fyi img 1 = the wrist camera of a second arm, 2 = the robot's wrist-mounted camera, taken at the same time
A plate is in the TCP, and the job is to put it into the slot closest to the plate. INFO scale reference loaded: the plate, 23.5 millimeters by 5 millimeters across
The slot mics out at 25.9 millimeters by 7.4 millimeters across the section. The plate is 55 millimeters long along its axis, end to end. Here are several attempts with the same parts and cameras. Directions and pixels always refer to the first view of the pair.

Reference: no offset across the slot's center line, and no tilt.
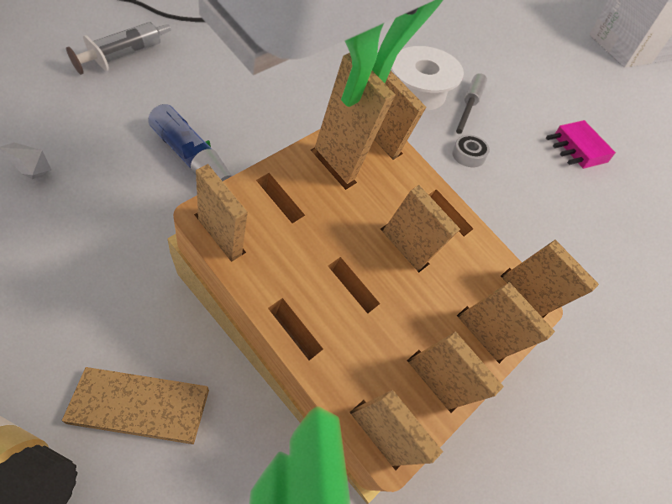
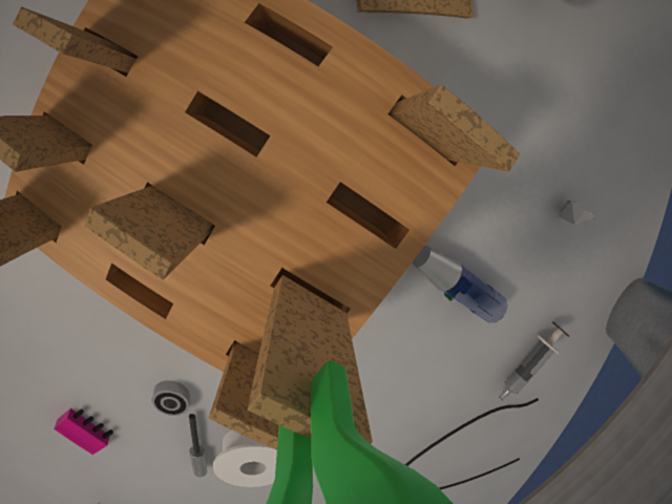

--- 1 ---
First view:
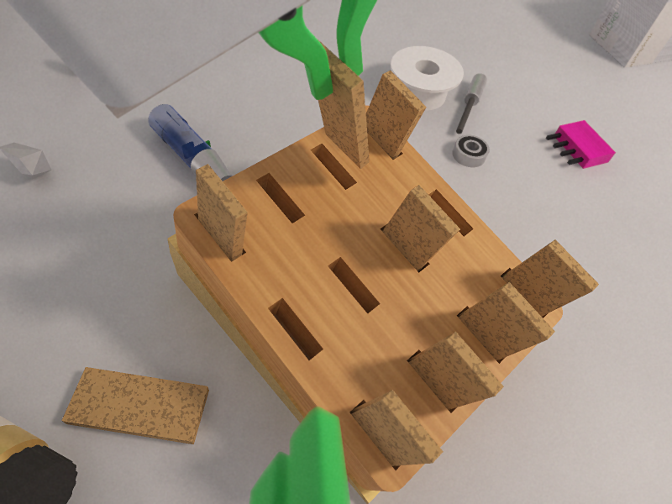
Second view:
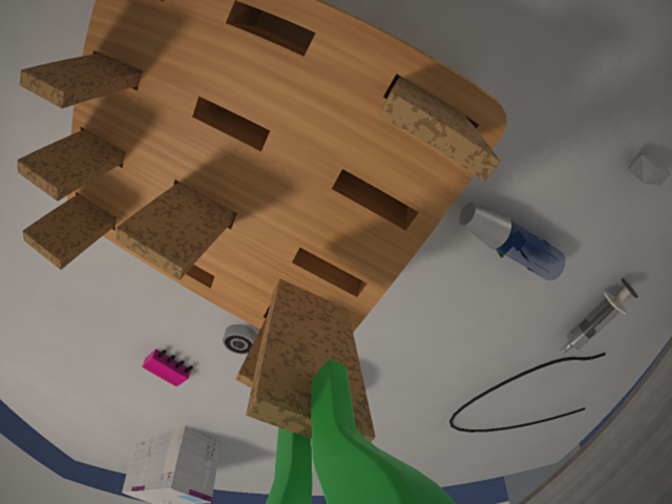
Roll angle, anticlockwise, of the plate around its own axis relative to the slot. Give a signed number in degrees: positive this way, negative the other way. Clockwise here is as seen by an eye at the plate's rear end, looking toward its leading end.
0
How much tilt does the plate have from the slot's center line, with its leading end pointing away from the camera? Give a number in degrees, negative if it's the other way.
13
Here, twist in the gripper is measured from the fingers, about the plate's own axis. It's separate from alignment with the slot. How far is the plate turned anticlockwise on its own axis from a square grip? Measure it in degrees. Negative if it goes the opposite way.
7
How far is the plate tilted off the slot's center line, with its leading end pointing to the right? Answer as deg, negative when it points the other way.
16

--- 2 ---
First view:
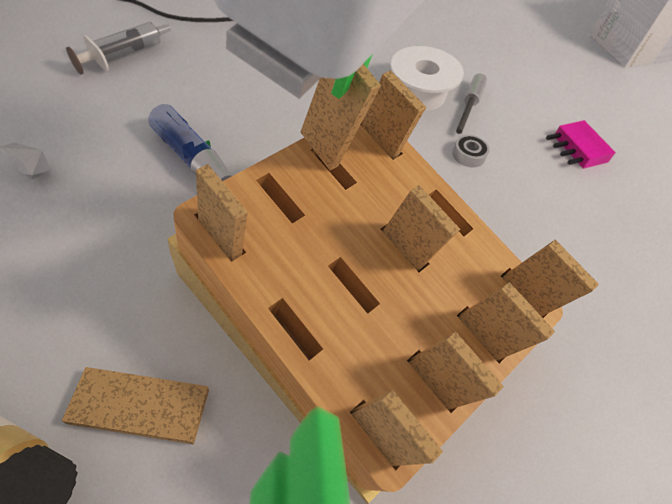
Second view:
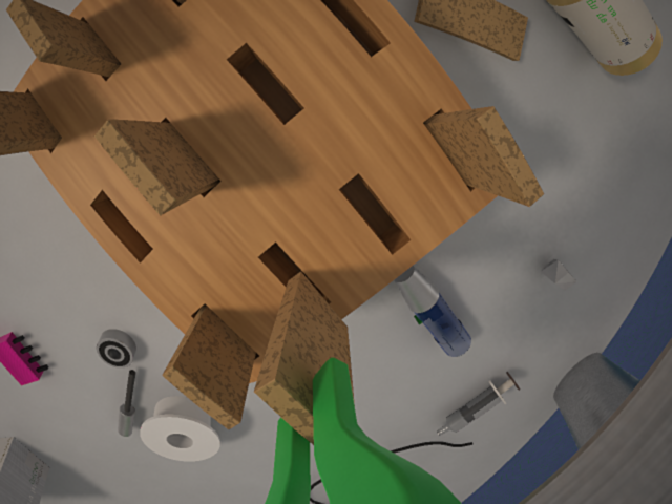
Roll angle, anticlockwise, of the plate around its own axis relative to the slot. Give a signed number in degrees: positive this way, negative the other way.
-2
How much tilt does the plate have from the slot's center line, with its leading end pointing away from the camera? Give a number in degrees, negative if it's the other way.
1
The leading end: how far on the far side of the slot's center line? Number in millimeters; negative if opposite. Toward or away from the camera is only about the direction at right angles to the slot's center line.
5.4
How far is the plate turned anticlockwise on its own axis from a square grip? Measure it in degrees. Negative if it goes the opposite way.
-18
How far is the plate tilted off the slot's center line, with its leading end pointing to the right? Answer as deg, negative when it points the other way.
-4
